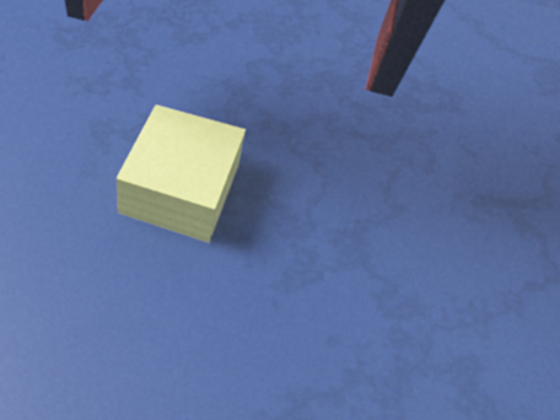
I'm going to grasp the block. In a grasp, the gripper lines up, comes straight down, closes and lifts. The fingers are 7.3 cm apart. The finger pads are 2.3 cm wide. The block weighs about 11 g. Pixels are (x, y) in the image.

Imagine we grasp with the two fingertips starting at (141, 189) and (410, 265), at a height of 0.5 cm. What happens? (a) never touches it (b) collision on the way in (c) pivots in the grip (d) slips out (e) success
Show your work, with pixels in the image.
Way in: a finger hits the block at (153, 137).
Answer: b
